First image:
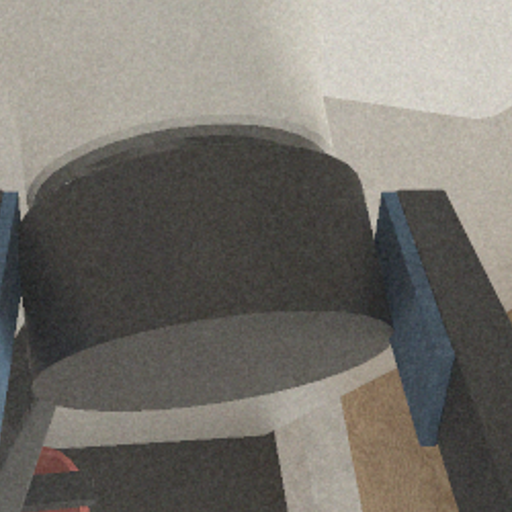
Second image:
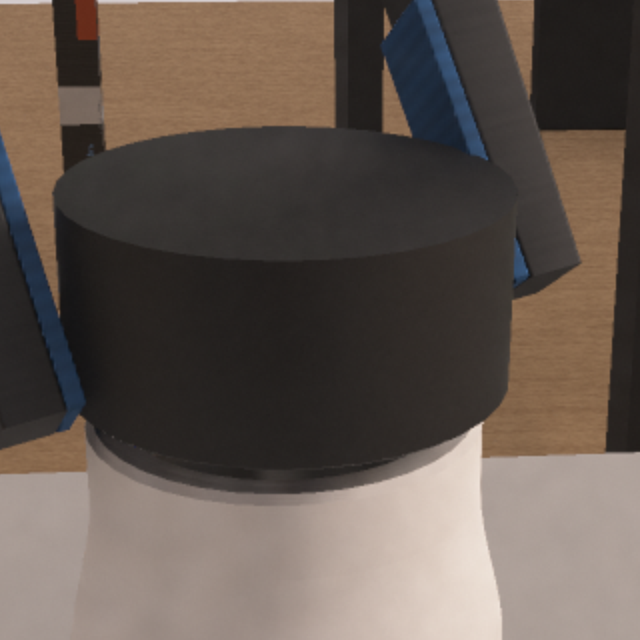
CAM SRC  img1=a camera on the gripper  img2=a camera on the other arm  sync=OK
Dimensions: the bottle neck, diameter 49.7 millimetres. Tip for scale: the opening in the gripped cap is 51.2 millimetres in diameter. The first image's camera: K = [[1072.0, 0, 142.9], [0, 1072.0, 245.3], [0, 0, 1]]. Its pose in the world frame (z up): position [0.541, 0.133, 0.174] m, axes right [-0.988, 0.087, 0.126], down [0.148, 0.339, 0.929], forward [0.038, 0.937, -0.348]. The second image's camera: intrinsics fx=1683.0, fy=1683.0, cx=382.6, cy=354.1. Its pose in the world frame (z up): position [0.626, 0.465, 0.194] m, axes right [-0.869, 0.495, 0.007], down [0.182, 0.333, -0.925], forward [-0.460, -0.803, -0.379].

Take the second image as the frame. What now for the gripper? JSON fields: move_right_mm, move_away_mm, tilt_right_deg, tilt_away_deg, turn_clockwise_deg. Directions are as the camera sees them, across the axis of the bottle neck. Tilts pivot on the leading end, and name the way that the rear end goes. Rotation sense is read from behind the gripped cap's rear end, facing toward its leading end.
{"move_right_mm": -0.5, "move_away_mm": -0.2, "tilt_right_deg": 0, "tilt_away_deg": 0, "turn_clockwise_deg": 0}
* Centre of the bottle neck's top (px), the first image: (181, 193)
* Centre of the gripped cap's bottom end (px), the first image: (189, 219)
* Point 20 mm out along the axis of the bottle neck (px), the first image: (199, 312)
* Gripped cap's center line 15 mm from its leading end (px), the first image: (203, 309)
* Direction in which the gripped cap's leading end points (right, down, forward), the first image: [-0.13, -0.93, 0.34]
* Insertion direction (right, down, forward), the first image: [-0.13, -0.93, 0.35]
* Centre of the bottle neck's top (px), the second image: (284, 407)
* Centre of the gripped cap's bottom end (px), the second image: (288, 373)
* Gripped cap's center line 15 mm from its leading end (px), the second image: (287, 259)
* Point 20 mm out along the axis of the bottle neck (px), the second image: (282, 256)
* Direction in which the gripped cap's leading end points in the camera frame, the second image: [-0.02, 0.92, 0.38]
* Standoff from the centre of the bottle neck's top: 0.5 cm
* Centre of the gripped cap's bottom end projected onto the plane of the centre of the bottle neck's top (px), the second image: (288, 407)
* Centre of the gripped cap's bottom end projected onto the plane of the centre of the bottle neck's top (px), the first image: (185, 193)
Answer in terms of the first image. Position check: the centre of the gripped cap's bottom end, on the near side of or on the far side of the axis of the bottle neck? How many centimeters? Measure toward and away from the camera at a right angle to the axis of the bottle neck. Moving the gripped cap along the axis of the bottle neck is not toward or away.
0.0 cm
